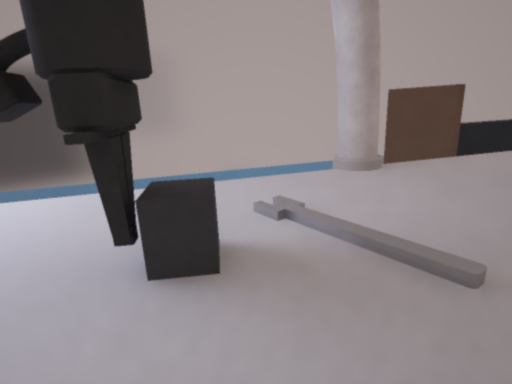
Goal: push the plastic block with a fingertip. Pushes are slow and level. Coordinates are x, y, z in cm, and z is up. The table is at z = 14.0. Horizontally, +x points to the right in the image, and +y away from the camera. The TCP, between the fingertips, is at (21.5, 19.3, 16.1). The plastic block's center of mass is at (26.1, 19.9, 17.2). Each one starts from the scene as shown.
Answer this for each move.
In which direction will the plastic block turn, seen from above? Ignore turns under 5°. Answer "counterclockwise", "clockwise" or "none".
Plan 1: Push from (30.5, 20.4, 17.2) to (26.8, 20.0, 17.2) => none
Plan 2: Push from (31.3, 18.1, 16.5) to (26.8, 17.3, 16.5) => clockwise
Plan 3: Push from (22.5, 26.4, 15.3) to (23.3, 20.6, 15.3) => counterclockwise
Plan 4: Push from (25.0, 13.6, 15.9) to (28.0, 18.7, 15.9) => counterclockwise
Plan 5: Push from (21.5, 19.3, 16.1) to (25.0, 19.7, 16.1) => none
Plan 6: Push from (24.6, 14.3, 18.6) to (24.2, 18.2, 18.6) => clockwise
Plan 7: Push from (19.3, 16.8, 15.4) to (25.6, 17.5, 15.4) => counterclockwise
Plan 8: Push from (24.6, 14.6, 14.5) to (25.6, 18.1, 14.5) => none
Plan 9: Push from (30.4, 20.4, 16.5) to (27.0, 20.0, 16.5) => none
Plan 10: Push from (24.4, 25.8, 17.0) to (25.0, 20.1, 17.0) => counterclockwise
